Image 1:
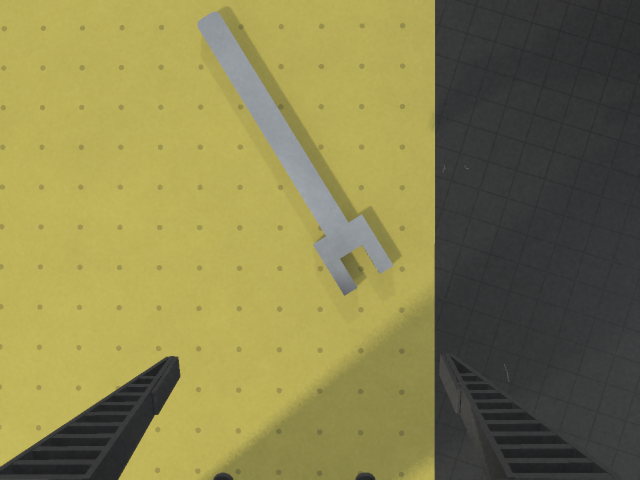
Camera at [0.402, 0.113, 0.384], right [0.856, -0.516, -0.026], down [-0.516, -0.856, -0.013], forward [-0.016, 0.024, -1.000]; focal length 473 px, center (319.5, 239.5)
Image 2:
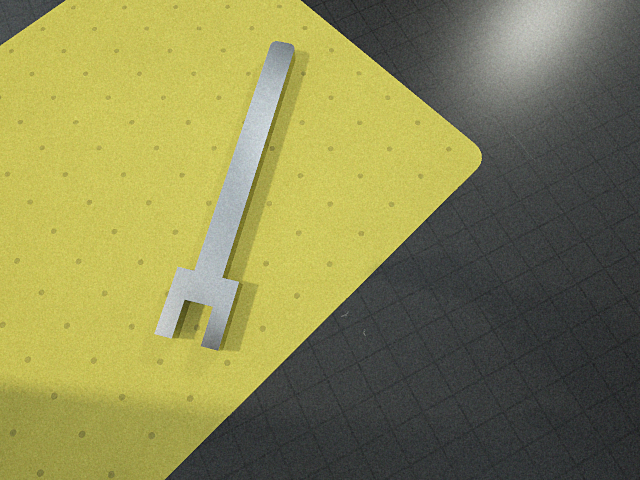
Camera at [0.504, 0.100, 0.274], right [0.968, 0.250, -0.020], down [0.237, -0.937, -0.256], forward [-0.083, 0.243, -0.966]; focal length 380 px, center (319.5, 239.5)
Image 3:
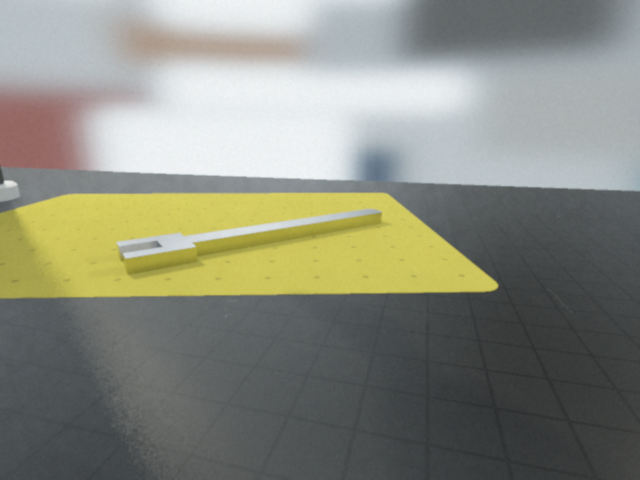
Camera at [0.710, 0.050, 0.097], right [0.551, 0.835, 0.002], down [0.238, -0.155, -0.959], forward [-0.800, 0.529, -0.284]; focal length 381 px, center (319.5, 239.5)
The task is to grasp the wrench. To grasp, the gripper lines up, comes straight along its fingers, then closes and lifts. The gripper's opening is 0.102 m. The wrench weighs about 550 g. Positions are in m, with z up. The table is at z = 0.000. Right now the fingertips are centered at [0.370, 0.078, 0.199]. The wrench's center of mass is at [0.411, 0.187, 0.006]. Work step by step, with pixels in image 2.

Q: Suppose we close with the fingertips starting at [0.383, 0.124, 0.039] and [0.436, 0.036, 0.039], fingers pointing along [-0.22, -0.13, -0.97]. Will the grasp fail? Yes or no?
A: Open fingertips: [153, 254] and [184, 420]
Their height above the table: 0.039 m
Way in: clear.
Between the pads: nothing. They close 0.027 m short of it.
Answer: Yes
